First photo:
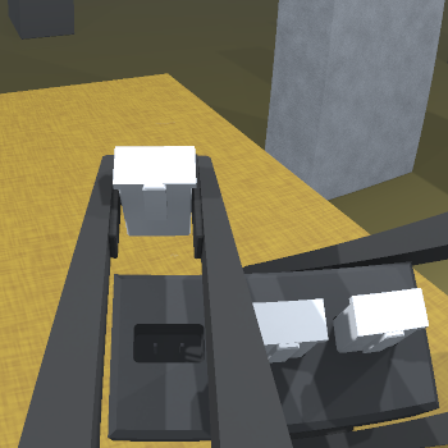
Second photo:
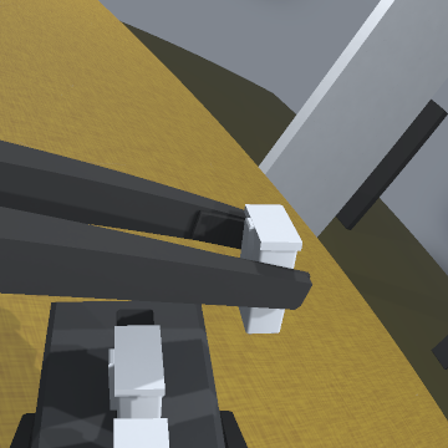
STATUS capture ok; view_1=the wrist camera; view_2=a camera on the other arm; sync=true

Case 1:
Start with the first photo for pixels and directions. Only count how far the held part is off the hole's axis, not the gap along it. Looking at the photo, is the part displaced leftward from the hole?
Yes
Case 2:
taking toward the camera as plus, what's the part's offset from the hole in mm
-30 mm
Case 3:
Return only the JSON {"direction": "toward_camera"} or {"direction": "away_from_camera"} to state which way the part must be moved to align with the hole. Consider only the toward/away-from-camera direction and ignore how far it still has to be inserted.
{"direction": "toward_camera"}
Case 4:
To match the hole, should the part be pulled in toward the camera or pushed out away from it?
Pulled in
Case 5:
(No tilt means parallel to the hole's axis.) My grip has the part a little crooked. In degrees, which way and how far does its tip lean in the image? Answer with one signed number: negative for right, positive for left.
-2°
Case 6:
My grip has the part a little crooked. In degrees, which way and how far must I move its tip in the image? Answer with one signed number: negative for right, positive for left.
2°
